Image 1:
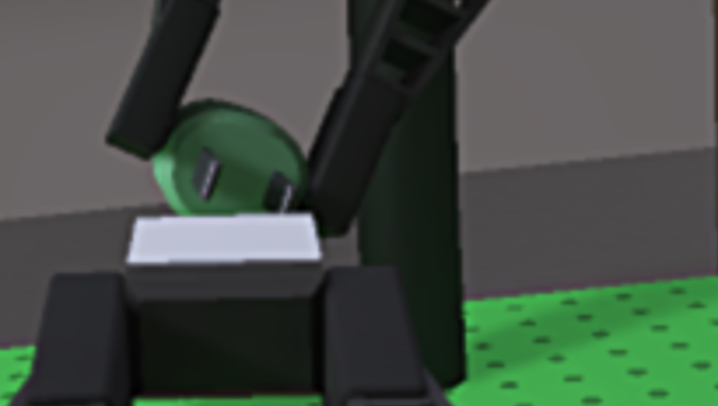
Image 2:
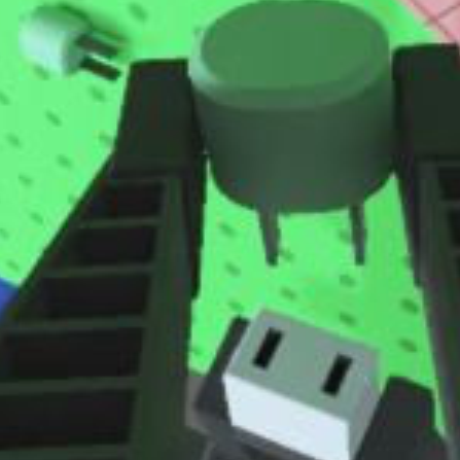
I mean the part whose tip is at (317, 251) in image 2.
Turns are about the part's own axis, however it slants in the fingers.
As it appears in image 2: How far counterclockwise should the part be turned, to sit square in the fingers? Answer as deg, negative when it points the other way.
6
